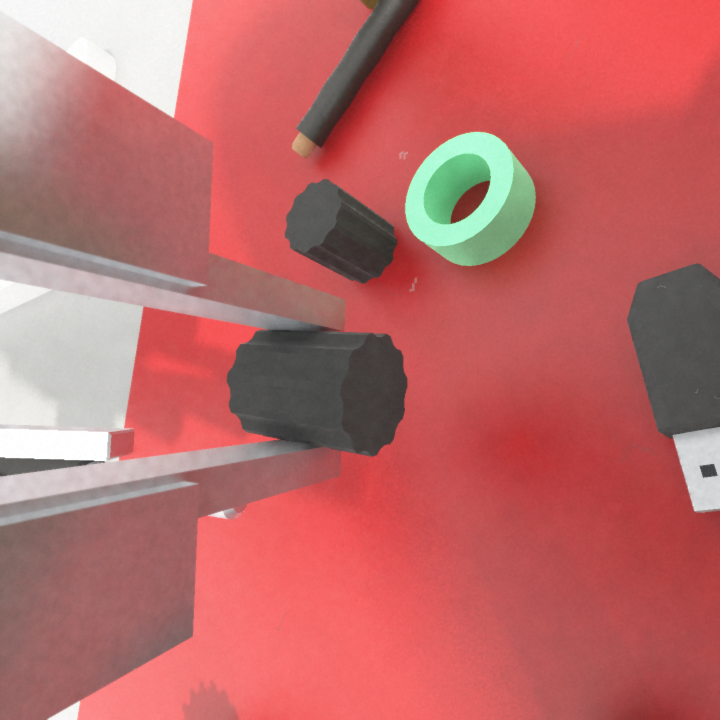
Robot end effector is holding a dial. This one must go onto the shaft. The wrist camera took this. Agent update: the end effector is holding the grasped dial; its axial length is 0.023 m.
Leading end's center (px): (267, 382)
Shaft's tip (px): (240, 500)
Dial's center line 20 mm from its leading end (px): (362, 392)
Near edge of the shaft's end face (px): (233, 500)
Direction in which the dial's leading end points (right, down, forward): [-0.82, -0.05, 0.56]
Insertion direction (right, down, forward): [-0.90, 0.00, 0.44]
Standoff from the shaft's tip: 3.5 mm
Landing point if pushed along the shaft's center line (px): (251, 382)
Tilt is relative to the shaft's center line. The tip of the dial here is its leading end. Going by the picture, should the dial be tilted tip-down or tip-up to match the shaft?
tip-down
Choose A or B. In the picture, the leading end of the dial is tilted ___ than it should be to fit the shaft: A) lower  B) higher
B
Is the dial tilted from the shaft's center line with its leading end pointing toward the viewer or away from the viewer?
Away
